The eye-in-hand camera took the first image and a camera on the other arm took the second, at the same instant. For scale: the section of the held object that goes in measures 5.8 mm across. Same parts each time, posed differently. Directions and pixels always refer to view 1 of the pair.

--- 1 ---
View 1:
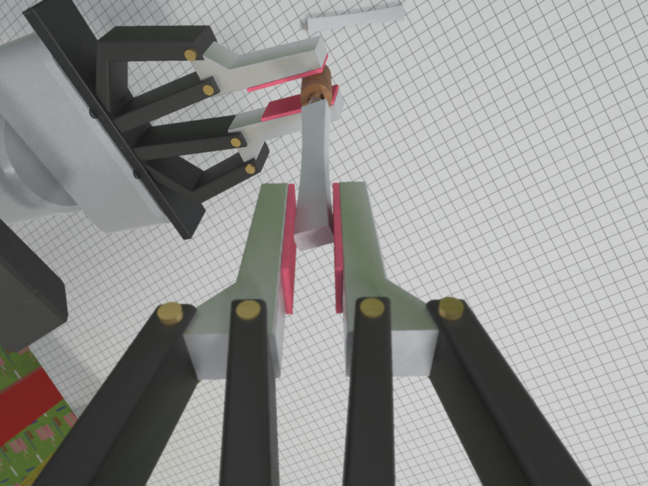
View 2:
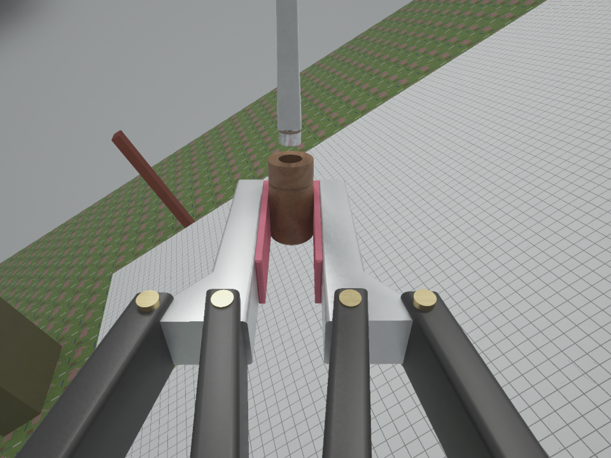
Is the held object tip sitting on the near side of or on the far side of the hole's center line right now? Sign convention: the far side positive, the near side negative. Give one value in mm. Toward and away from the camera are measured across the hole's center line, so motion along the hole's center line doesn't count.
0.0
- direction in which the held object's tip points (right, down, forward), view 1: [-0.01, -0.65, 0.76]
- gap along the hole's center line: 4.3 mm

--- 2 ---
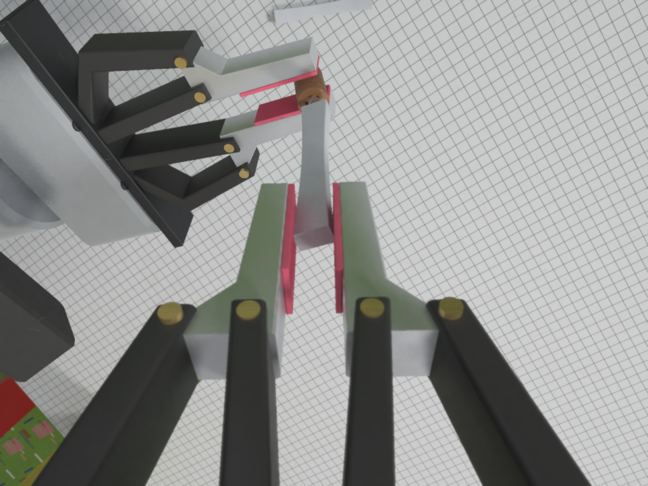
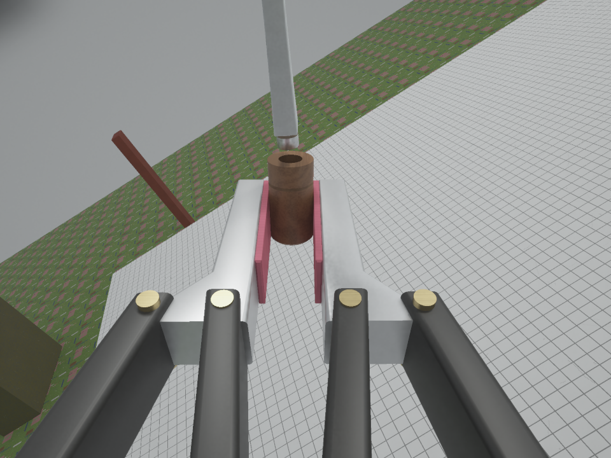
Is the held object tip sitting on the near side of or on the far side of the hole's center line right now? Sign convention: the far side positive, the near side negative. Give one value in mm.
-0.7
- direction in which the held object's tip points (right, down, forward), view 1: [-0.01, -0.65, 0.76]
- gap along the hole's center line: 3.2 mm

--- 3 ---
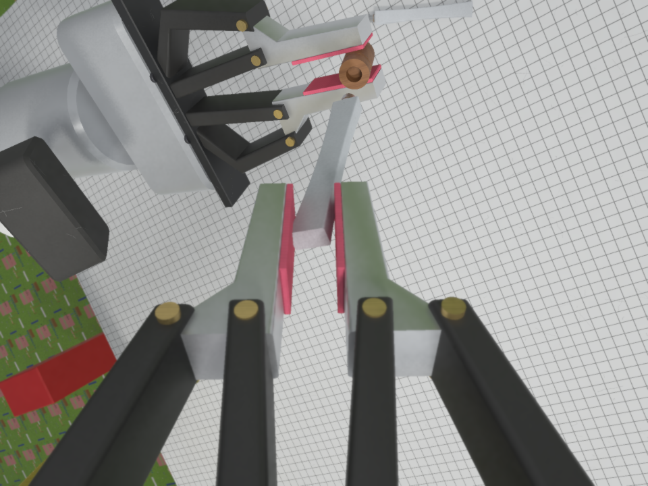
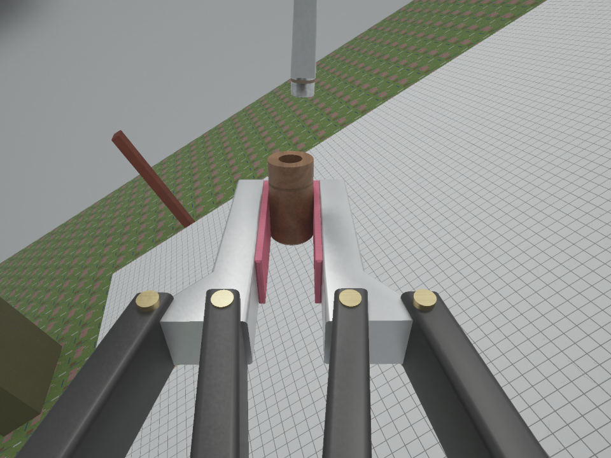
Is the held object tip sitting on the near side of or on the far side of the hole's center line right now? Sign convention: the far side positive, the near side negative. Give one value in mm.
3.2
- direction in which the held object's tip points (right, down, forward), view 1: [0.17, -0.67, 0.73]
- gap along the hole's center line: 17.1 mm
